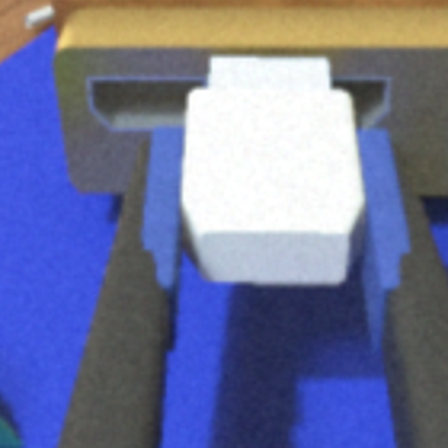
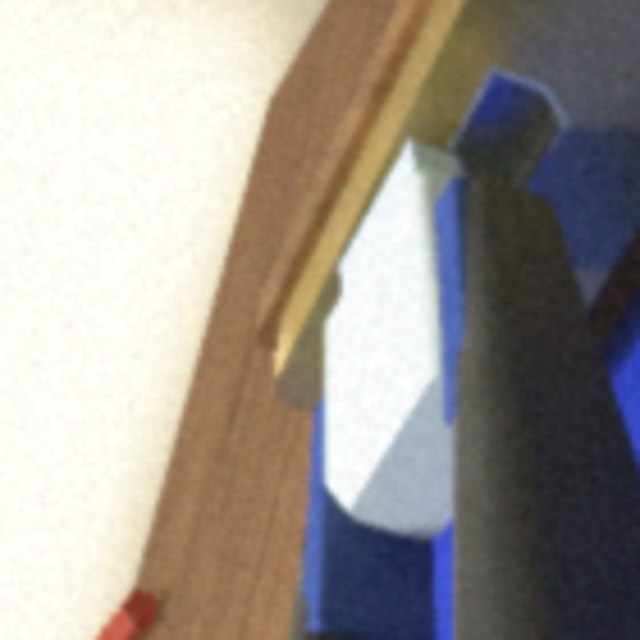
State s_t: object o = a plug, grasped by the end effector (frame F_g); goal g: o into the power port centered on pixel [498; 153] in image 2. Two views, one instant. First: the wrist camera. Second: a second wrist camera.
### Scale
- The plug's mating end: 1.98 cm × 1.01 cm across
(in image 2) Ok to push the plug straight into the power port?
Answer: No. Swing the plug's back end 3° left, pivoting on its leading end. Turn it 3° counterclockwise, as seen from its back end. Move the plug 10.6 mm right and 6.9 mm towards the camera. Then slide it straight in.
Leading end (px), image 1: (268, 81)
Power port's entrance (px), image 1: (329, 104)
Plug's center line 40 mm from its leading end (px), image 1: (273, 243)
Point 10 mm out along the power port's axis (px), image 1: (330, 137)
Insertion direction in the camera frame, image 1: [0.04, -0.53, 0.84]
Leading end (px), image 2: (412, 215)
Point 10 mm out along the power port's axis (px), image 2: (502, 201)
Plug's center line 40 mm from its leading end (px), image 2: (432, 441)
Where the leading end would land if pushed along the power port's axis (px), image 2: (412, 202)
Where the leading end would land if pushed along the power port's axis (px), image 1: (268, 73)

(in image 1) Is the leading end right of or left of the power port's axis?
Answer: Left

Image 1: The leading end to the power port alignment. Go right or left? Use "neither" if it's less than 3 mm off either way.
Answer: Right
